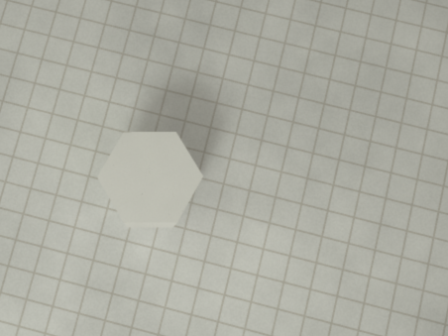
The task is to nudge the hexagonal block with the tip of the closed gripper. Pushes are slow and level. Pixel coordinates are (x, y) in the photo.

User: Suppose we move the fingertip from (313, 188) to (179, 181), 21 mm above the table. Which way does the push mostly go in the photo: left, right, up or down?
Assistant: left

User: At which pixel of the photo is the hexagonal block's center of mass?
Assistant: (150, 182)

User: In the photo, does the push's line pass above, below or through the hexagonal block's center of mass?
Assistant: Through it

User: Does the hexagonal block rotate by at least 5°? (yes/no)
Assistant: no
